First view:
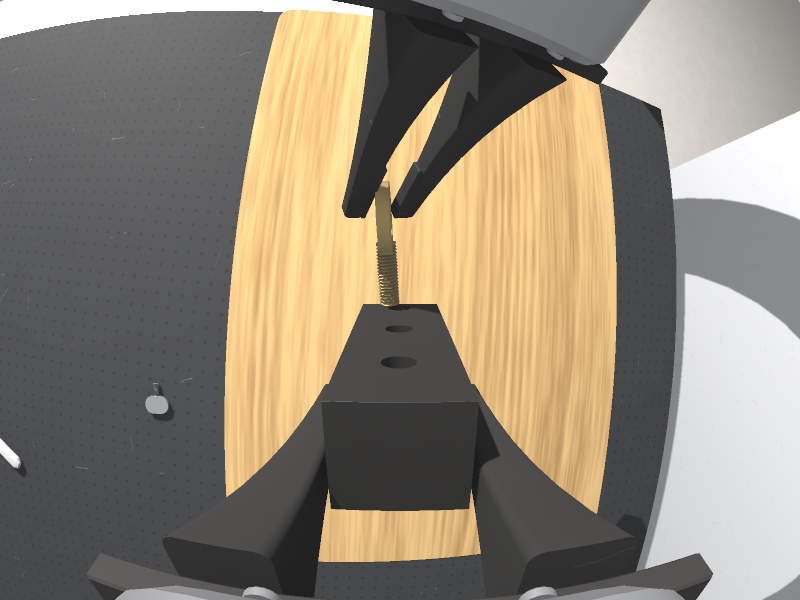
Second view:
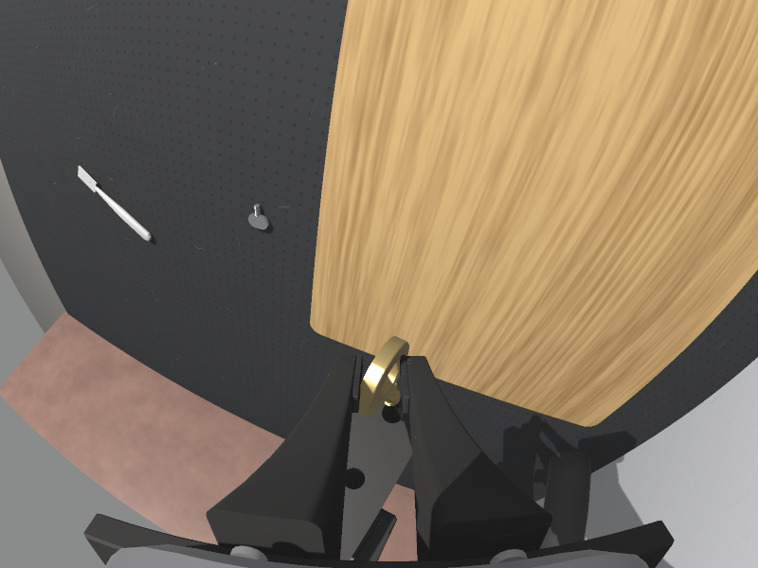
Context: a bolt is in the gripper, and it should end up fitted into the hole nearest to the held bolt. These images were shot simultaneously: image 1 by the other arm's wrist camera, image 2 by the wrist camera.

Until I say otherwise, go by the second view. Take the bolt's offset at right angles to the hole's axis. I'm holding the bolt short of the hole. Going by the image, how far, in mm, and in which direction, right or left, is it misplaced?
1 mm, left
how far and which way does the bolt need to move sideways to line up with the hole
1 mm right
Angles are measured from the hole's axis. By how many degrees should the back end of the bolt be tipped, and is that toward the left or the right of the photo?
5.8°, toward the right.
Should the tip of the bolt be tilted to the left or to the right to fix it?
The tip should be tilted to the left.
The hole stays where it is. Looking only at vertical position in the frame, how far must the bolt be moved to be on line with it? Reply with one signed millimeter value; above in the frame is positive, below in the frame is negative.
-7 mm
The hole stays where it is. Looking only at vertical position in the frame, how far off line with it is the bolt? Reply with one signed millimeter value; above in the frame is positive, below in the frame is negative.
+7 mm
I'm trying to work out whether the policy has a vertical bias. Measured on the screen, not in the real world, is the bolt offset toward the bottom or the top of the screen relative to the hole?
Top
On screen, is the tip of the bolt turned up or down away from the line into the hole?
up
